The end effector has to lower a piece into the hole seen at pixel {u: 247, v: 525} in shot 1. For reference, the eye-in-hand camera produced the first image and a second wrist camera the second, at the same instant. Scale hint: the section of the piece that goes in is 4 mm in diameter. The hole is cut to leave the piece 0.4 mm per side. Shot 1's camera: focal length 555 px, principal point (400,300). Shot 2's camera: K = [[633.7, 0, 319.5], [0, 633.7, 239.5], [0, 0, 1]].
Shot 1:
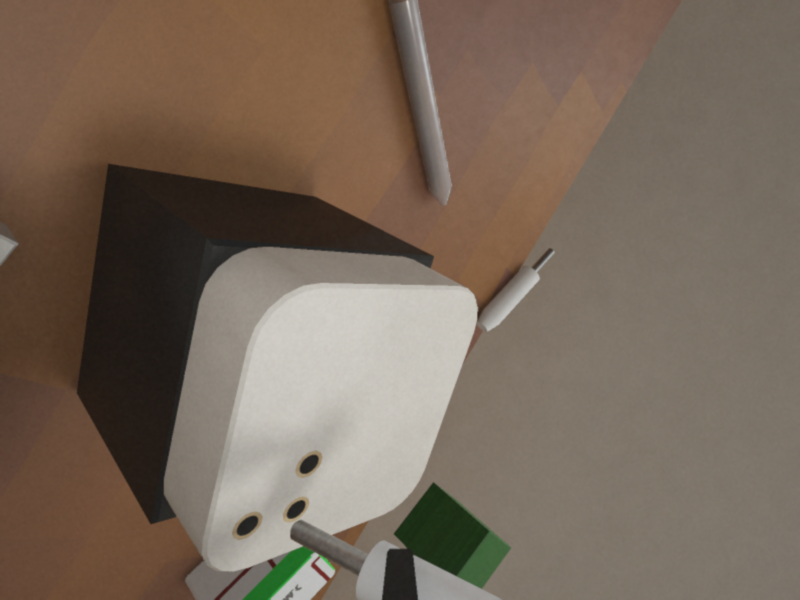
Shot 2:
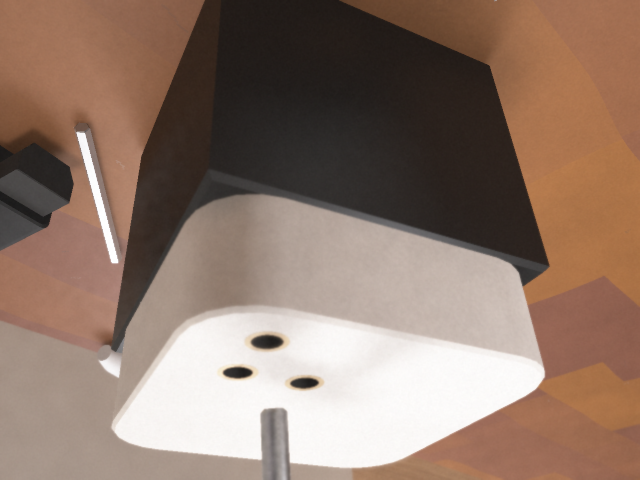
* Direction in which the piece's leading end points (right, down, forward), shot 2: [-0.06, -0.96, 0.28]
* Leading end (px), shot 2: (273,408)
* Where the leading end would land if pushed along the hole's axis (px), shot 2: (273,360)
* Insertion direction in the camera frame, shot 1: [-0.66, -0.40, 0.64]

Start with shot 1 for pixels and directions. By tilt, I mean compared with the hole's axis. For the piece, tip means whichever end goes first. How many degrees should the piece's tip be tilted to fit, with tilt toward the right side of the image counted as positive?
19°
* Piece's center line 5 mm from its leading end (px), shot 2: (275,444)
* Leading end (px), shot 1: (294,528)
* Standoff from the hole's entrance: 7.4 mm
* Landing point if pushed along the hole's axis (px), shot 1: (275,504)
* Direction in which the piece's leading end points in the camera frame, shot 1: [-0.86, -0.23, 0.45]

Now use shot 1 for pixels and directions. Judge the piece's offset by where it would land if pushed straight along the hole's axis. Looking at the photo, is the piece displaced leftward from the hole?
No

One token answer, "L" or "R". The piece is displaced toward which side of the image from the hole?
R
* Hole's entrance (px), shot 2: (267,341)
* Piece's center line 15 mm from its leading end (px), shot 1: (358,562)
